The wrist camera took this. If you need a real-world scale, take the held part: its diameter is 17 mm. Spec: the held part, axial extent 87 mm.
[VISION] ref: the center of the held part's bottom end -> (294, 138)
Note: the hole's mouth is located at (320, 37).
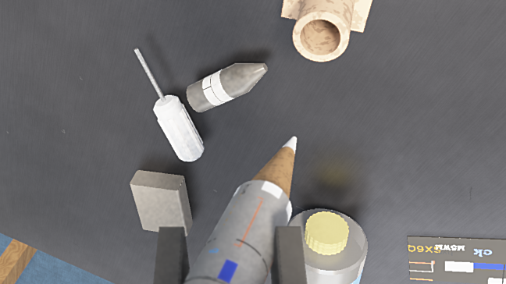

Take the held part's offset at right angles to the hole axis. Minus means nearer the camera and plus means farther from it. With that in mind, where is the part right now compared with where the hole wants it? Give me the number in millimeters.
-1.2 mm
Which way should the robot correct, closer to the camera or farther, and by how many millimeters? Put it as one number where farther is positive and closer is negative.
+1.2 mm
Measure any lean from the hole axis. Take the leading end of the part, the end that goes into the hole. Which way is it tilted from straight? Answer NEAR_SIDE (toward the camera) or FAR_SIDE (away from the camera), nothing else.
FAR_SIDE
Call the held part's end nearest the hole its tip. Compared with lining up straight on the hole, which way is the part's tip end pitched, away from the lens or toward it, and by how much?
Away from the lens, 9.5°
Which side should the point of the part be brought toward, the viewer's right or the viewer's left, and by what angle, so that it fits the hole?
The viewer's left, 5.8°
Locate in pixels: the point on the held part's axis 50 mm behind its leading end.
(252, 226)
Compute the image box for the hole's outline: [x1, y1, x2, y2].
[299, 19, 340, 55]
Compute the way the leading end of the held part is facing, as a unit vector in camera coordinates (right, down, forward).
[0.34, -0.48, 0.81]
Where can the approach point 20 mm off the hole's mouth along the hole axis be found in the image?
(314, 60)
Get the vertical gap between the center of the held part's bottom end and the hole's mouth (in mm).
74.6 mm
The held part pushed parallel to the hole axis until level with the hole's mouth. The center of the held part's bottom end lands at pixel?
(320, 35)
